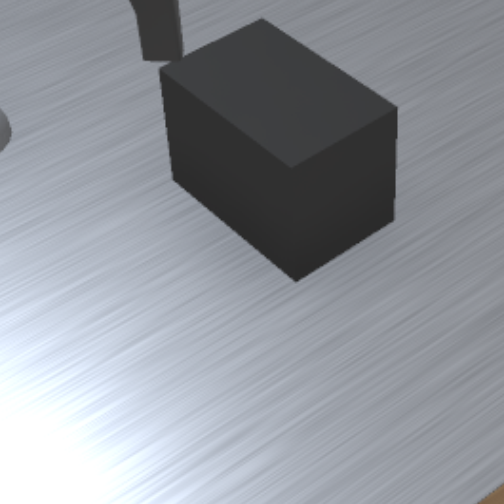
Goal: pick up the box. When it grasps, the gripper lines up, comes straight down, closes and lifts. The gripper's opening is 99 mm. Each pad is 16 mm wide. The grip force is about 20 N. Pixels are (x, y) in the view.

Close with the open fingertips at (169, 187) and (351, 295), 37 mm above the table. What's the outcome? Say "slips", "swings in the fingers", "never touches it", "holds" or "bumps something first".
never touches it
